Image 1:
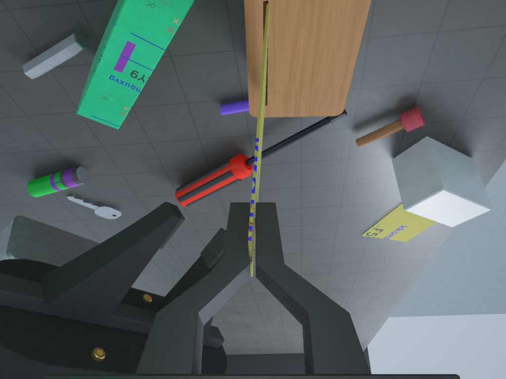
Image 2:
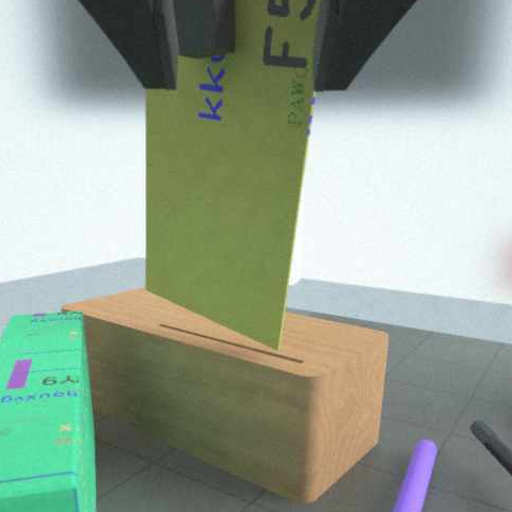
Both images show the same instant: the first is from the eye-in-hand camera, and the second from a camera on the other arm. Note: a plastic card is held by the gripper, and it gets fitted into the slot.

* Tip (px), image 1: (266, 57)
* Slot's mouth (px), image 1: (265, 60)
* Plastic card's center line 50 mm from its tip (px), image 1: (257, 165)
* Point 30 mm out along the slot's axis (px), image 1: (267, 110)
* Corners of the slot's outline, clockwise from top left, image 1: (263, 1), (268, 1), (267, 105), (263, 105)
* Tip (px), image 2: (206, 317)
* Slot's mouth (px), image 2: (223, 341)
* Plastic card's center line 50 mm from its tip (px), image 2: (217, 139)
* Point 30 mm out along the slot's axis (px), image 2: (222, 238)
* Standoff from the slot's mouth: 6.1 mm
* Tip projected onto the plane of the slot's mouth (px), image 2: (206, 337)
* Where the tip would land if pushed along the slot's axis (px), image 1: (265, 47)
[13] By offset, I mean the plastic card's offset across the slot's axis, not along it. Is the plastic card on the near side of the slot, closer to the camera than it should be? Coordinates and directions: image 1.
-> Yes
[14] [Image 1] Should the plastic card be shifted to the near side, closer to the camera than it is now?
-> No
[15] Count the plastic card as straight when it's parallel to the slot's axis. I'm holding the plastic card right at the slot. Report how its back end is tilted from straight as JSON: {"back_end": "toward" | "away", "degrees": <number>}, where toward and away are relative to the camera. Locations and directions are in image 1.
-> {"back_end": "away", "degrees": 9}
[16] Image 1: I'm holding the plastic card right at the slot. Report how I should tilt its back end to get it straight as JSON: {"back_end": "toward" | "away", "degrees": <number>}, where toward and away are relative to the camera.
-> {"back_end": "toward", "degrees": 9}
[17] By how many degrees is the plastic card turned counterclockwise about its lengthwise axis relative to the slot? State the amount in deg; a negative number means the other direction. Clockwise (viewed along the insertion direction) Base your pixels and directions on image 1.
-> -1
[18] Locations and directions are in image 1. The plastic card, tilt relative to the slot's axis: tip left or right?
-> Right
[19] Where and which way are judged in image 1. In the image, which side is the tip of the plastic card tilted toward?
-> Right
